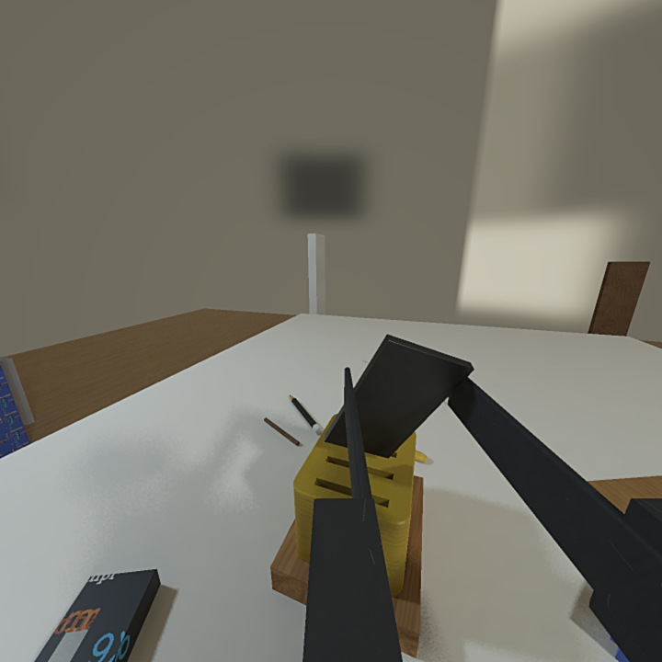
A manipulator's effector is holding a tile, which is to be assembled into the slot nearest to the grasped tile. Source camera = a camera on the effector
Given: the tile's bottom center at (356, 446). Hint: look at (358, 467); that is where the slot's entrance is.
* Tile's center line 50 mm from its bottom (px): (392, 401)
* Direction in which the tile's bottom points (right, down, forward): [-0.34, 0.75, 0.56]
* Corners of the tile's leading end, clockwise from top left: (324, 434), (387, 451), (388, 458), (324, 442)
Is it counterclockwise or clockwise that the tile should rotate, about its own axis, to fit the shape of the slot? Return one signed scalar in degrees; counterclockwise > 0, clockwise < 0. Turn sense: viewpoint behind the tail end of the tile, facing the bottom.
-20
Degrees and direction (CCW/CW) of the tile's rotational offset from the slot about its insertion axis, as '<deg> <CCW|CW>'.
20 CCW
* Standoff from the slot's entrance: 16 mm
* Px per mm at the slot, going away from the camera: 1.1
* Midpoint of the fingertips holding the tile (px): (399, 386)
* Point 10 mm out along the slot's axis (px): (359, 454)
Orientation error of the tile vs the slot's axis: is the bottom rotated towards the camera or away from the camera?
Away
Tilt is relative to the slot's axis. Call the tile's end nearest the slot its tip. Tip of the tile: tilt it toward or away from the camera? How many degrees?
Toward, 18°
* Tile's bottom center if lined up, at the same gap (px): (359, 447)
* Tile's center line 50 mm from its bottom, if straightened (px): (359, 378)
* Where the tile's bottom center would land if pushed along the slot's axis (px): (356, 466)
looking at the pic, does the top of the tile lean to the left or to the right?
right
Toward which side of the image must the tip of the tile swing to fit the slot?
Right
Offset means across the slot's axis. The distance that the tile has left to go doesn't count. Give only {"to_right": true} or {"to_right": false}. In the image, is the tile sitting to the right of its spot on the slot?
{"to_right": false}
